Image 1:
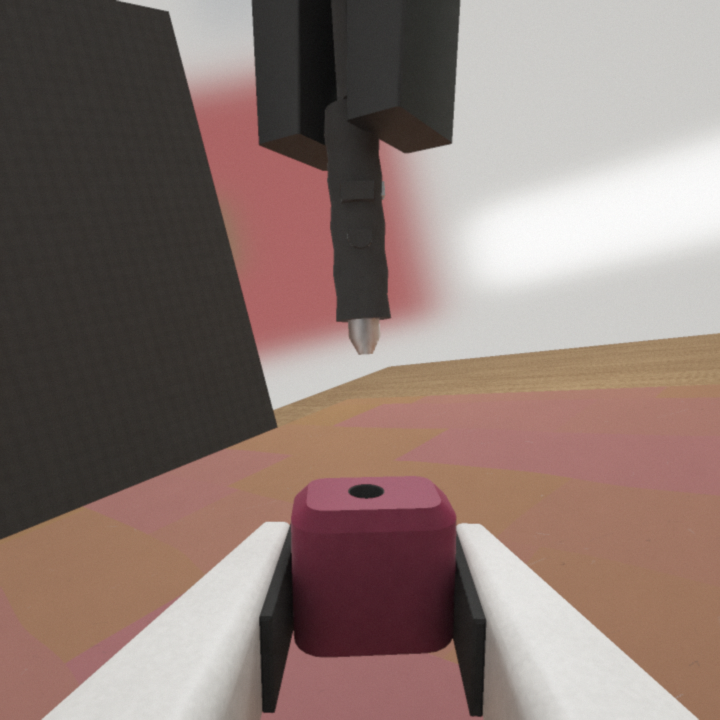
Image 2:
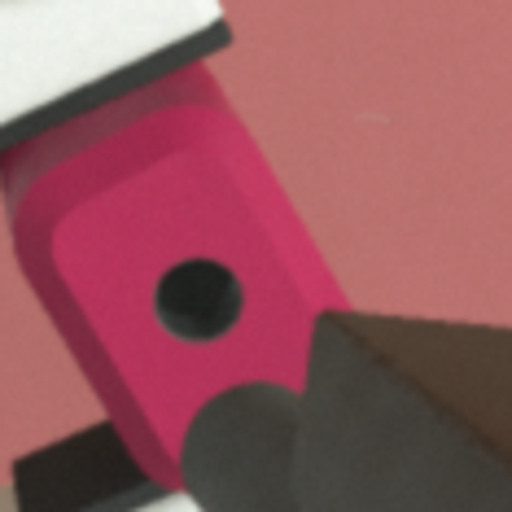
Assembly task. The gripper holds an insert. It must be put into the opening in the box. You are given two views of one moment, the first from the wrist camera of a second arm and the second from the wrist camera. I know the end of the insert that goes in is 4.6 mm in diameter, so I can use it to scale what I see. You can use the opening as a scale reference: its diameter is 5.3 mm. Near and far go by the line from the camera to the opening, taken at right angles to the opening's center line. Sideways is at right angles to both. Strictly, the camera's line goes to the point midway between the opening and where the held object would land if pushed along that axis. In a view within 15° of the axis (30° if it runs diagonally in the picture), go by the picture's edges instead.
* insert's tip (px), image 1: (365, 354)
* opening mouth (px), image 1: (366, 491)
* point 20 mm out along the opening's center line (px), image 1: (366, 363)
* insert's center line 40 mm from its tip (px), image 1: (348, 80)
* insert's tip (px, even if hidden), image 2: (232, 433)
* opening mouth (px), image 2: (198, 300)
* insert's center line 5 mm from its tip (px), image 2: (256, 457)
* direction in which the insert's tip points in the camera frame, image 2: [-0.04, -0.07, 1.00]
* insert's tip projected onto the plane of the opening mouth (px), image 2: (181, 307)
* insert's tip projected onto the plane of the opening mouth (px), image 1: (365, 494)

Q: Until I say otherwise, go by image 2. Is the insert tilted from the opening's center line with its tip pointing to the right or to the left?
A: left

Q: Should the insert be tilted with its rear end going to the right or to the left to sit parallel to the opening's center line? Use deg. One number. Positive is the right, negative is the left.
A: -8

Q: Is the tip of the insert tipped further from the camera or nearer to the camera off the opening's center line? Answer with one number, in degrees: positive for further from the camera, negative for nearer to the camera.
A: +4

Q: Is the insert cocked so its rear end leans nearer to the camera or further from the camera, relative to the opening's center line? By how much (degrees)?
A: nearer, 4 degrees
